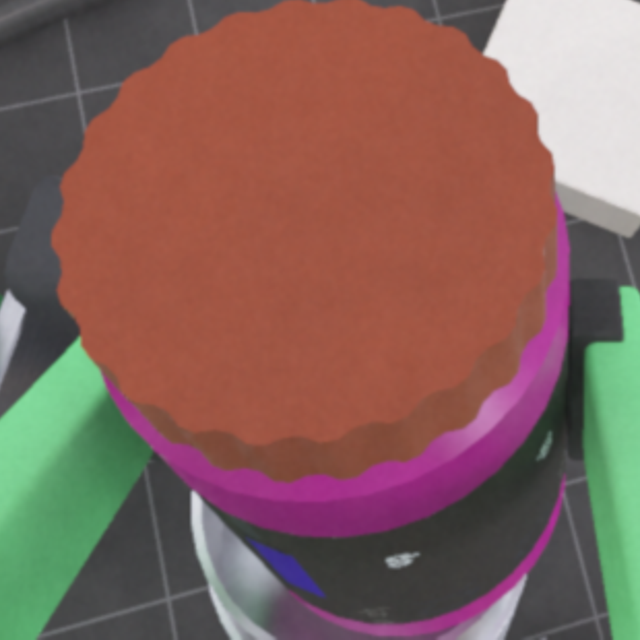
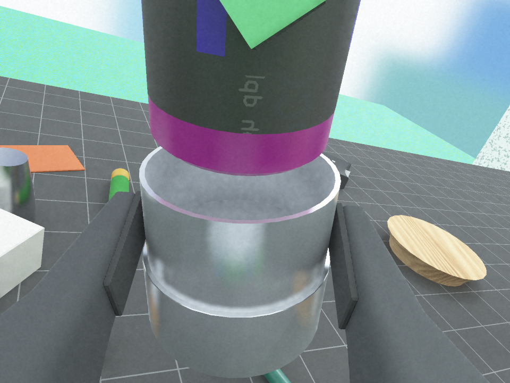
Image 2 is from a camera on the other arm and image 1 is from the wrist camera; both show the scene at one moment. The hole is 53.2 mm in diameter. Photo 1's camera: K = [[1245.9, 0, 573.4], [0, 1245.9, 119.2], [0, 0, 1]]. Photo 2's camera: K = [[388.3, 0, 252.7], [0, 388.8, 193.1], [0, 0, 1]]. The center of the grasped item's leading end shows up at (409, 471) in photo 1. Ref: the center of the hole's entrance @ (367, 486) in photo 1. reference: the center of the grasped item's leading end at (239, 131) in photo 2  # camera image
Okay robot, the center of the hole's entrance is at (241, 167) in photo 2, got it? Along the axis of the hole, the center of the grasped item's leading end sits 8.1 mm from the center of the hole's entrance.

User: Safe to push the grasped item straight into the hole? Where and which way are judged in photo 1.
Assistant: No. Tilt the grasped item's back end 6° to the right, pivoting on its leading end. Shift the grasped item 6.7 mm to the left. Then push it straight in.
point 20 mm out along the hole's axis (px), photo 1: (364, 447)
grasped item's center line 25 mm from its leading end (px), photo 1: (391, 422)
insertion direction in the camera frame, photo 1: [-0.11, 0.54, 0.83]
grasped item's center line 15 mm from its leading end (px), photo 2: (244, 80)
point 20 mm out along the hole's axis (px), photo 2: (244, 97)
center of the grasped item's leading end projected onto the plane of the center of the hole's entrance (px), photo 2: (238, 157)
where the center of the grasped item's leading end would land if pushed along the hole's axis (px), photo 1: (408, 486)
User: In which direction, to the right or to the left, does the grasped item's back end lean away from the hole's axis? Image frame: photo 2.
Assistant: right
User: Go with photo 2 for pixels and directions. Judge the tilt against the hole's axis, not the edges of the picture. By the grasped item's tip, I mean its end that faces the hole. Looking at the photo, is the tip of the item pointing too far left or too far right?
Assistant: It's pointing too far left.
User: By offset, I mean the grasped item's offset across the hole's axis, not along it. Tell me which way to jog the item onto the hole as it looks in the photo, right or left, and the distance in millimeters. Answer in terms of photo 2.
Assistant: Right, 0.8 millimeters
